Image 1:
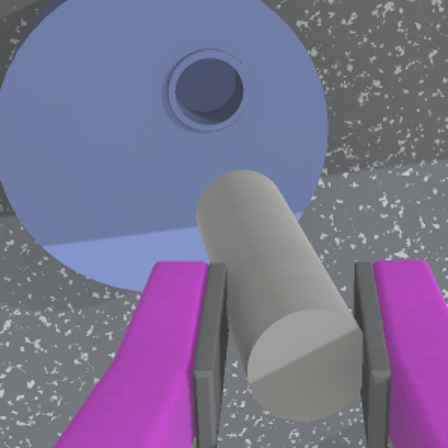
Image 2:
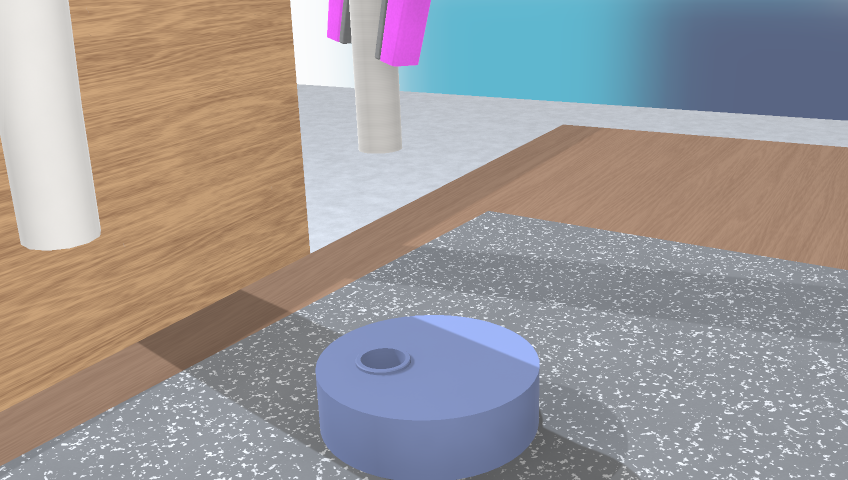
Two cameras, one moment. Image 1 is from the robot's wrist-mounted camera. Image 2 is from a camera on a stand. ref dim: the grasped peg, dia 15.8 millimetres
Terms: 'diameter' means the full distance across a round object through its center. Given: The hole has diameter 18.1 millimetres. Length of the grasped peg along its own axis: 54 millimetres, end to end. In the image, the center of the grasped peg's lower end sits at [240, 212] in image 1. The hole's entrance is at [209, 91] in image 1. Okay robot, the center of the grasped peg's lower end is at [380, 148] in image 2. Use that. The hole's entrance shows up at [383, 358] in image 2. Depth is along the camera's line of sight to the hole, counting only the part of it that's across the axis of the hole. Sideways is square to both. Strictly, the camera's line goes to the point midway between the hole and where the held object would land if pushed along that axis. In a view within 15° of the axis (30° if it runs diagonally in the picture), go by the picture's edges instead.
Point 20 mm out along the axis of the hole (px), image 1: [219, 111]
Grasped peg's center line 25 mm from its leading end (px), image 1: [266, 271]
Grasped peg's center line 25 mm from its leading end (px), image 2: [376, 79]
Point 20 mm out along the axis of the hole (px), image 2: [380, 312]
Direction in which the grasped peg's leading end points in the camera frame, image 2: [0.04, 0.95, 0.32]
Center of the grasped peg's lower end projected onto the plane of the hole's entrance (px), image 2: [390, 362]
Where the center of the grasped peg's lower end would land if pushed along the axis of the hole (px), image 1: [191, 93]
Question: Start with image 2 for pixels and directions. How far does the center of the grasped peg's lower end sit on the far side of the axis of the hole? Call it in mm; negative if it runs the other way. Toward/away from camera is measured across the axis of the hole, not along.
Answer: -3.8
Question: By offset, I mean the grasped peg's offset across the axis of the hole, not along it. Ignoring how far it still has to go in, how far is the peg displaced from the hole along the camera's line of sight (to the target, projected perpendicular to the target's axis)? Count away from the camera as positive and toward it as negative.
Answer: -3.8 mm
